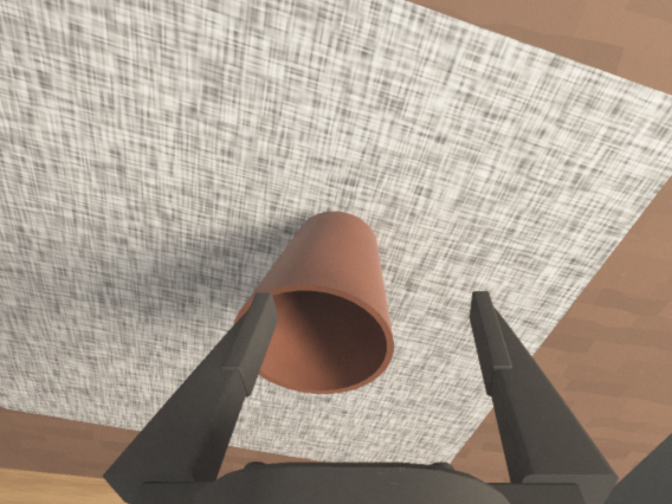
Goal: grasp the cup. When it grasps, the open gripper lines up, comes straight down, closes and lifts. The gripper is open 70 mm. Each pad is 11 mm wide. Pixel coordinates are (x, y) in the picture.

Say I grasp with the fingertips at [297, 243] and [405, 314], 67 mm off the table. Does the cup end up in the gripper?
No.
